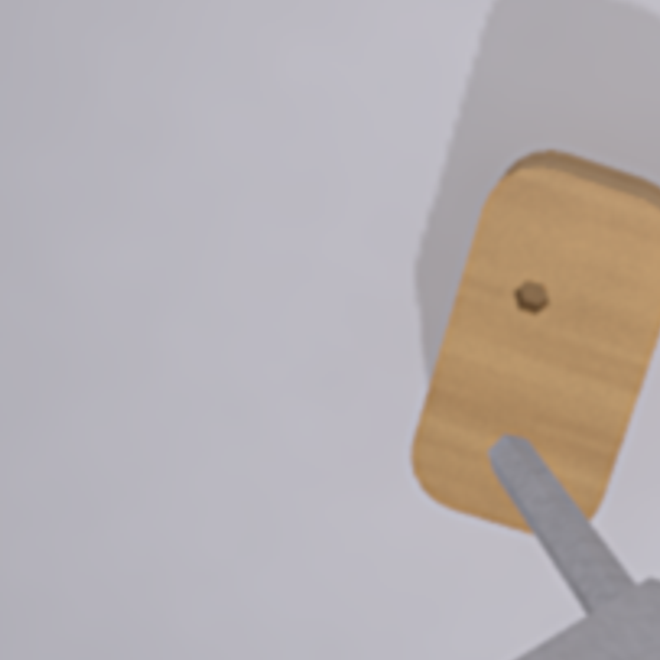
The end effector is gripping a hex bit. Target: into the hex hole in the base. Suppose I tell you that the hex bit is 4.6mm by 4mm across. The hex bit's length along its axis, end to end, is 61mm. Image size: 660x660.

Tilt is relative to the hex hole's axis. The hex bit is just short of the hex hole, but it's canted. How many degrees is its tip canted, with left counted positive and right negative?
+20°
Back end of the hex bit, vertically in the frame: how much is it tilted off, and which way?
2°, down
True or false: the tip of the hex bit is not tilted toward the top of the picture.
False
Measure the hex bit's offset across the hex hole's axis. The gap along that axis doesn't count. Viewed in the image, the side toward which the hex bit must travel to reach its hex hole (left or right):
Left
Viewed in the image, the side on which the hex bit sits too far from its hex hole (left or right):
Right
